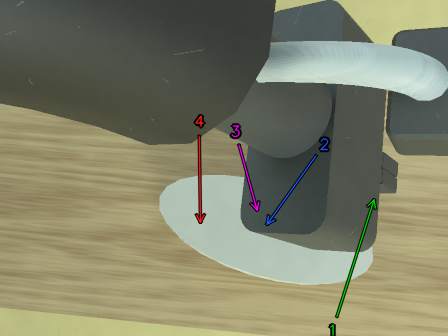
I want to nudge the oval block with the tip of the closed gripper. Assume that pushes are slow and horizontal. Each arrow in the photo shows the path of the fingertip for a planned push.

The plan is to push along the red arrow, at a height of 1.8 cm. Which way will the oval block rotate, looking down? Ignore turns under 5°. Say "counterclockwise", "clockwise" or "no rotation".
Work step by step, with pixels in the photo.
The push goes from (199, 135) to (200, 222).
In the photo, it goes mostly down.
The center of mass is at (263, 230).
The push's line passes left of the center of mass.
Pushing down, left of the center of mass, turns it counterclockwise.
Answer: counterclockwise
